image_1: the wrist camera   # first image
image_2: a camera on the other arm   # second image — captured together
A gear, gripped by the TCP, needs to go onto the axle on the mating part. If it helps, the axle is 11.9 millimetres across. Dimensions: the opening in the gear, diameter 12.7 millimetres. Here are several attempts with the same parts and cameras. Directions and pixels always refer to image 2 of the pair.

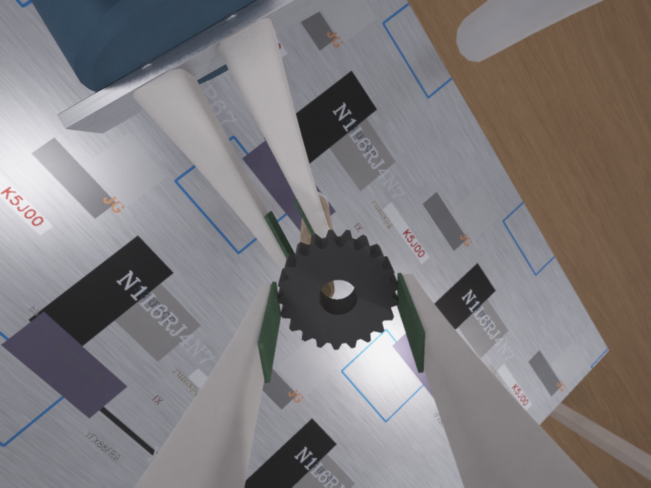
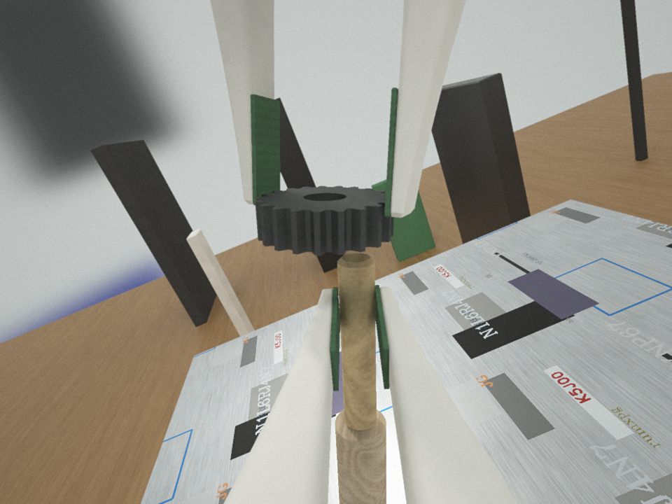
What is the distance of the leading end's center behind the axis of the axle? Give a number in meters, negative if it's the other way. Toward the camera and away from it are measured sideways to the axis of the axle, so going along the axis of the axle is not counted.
-0.004
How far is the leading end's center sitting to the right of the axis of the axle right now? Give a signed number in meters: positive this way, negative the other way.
-0.009
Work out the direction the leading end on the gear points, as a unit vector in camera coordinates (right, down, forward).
[0.01, 0.95, 0.32]

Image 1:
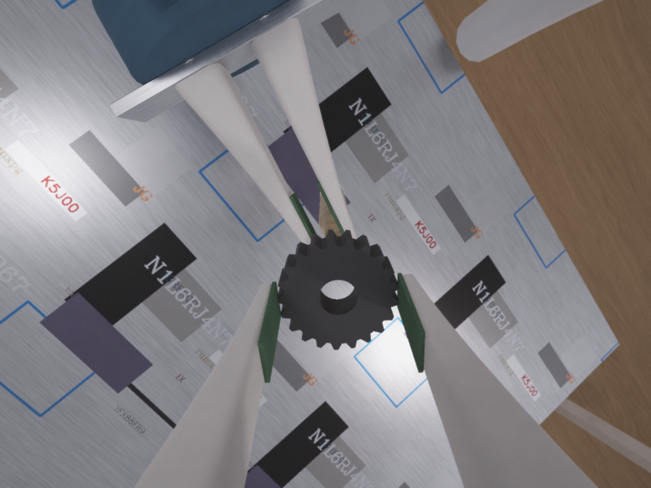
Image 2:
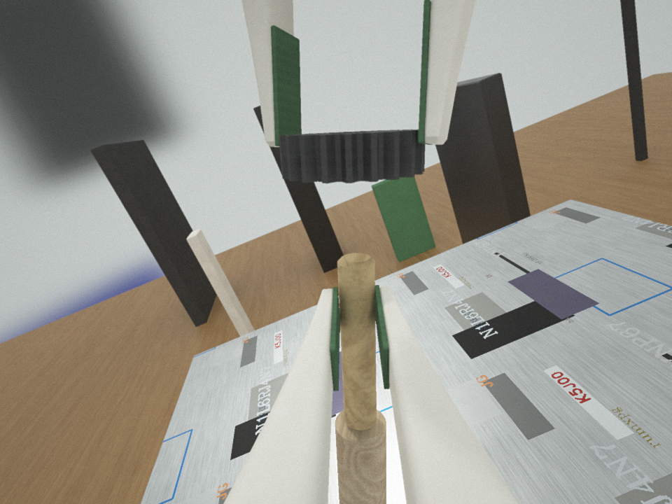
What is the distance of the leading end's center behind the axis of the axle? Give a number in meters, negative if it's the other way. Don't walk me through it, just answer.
-0.004
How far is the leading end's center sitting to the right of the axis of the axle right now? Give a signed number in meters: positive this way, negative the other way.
0.000
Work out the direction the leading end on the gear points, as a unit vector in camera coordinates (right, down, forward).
[0.04, 0.95, 0.31]

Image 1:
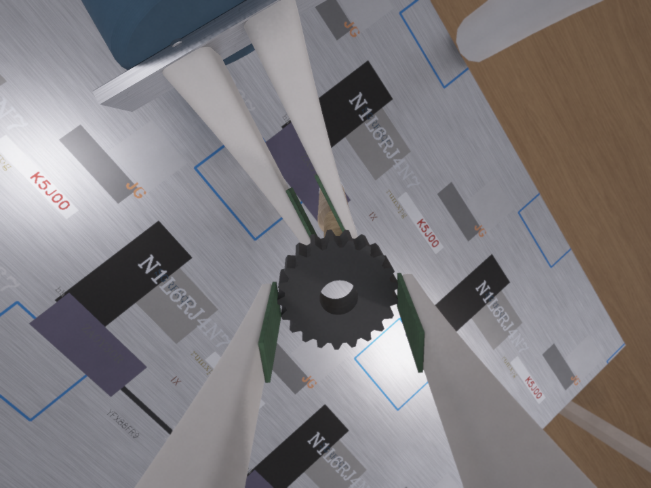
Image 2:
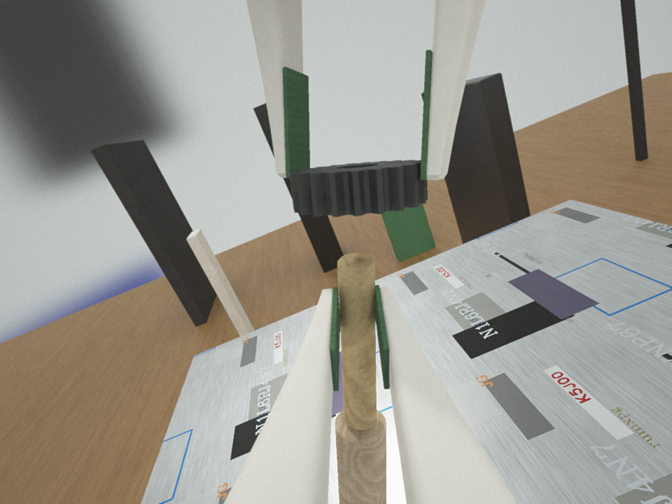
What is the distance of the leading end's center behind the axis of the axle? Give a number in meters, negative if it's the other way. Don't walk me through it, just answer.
0.000
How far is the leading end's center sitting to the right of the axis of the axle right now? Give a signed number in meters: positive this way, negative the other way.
0.002
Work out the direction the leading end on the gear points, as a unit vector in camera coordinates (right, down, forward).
[0.08, 0.96, 0.27]

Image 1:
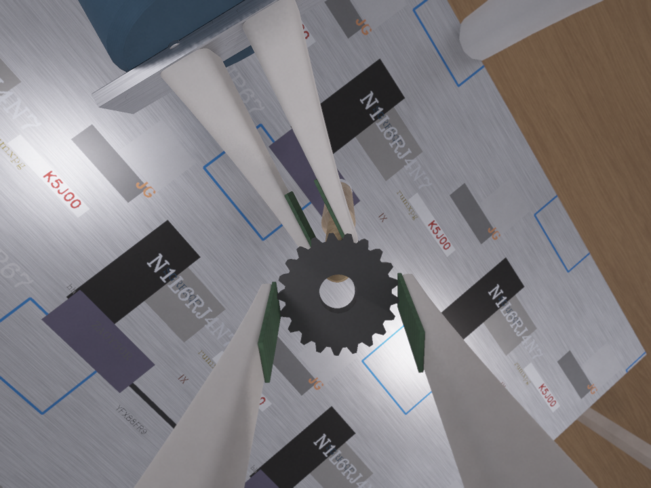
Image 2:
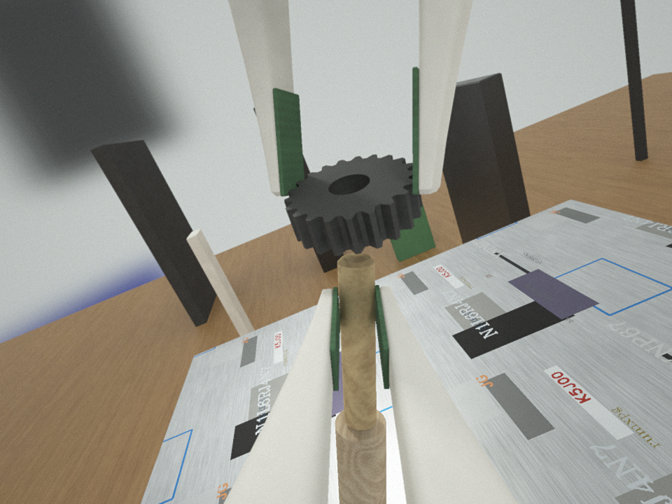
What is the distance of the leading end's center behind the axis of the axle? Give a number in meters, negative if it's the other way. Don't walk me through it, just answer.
0.002
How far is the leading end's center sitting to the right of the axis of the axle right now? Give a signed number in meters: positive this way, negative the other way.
0.001
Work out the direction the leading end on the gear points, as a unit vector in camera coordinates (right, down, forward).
[0.25, 0.79, 0.56]

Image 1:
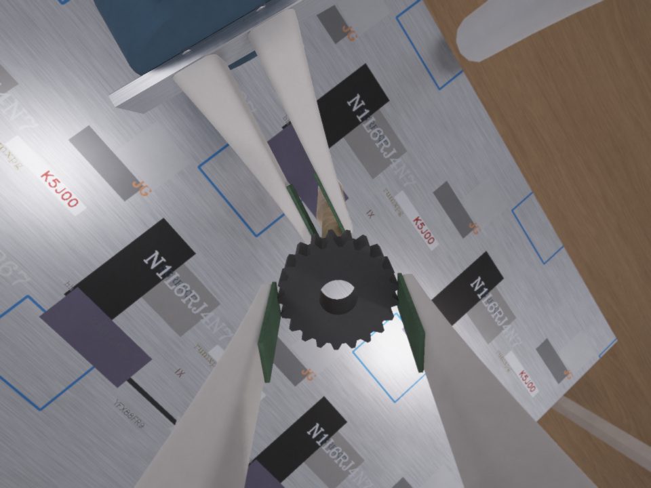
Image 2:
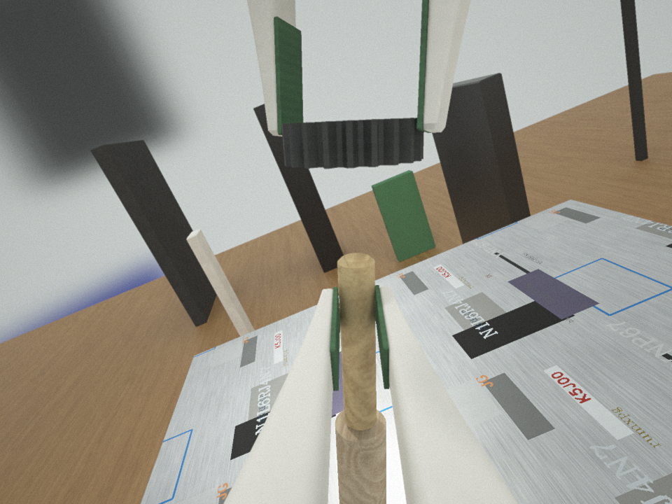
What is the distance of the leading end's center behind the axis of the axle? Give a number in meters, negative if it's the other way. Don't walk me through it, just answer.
0.000
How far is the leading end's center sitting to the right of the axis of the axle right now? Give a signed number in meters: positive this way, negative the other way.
0.000
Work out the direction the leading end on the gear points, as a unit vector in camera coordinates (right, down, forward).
[0.04, 0.95, 0.31]
